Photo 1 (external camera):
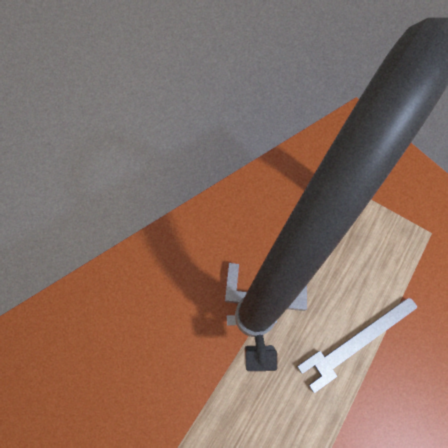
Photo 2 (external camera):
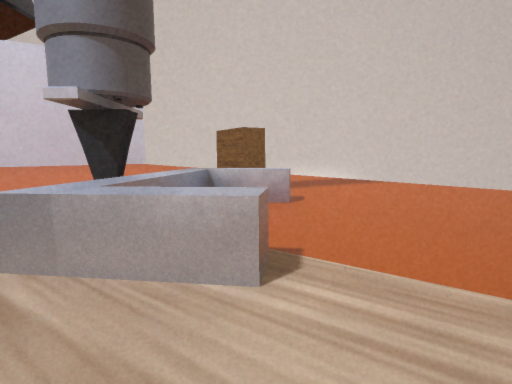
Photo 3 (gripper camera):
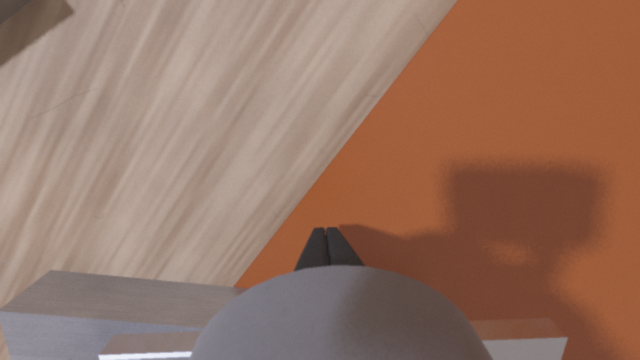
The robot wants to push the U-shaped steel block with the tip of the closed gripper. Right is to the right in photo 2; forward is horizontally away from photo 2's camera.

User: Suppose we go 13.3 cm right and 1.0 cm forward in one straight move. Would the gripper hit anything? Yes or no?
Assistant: Yes
